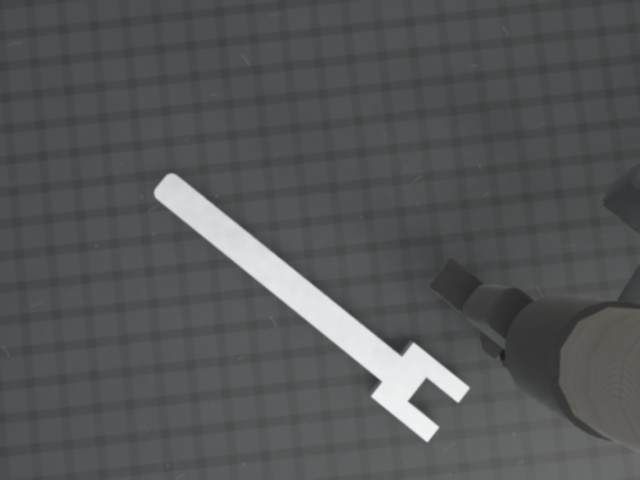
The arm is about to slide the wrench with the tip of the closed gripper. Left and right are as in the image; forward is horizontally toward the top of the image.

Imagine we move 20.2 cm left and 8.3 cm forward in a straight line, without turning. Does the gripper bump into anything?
Yes
